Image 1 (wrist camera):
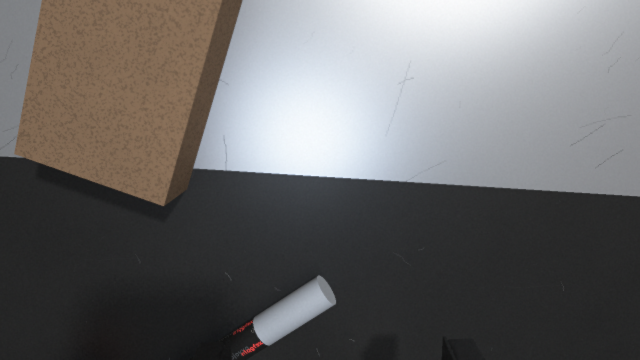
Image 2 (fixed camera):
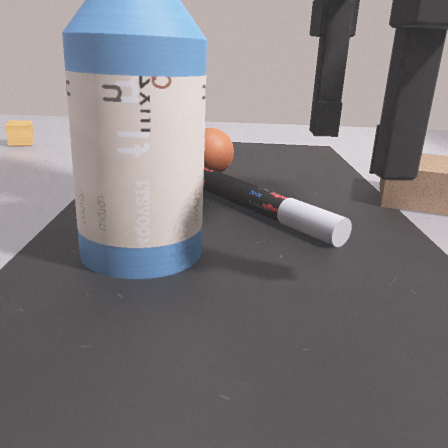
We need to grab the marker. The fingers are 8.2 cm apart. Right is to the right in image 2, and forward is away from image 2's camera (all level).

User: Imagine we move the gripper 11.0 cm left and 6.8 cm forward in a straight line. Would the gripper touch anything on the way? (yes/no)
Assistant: yes
